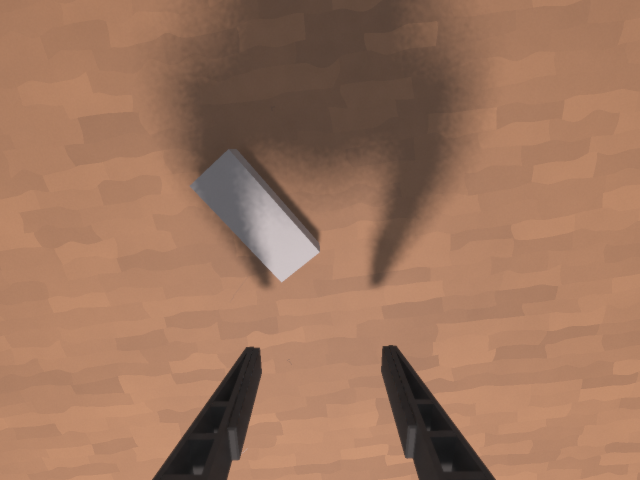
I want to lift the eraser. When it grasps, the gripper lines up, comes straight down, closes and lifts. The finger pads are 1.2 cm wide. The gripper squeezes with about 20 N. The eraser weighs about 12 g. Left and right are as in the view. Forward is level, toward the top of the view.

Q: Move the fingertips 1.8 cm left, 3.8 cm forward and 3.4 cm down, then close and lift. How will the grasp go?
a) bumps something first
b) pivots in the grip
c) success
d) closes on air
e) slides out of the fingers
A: c

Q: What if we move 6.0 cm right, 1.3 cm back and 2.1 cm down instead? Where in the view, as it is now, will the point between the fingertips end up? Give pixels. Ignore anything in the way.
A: (450, 353)

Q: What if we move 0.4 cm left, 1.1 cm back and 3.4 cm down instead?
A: (312, 333)

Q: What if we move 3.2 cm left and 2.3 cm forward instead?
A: (233, 306)

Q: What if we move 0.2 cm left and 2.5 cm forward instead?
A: (317, 300)

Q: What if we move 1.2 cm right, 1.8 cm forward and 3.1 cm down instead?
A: (347, 281)

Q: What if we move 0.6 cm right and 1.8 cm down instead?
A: (334, 331)

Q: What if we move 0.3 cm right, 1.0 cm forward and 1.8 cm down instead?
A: (328, 310)
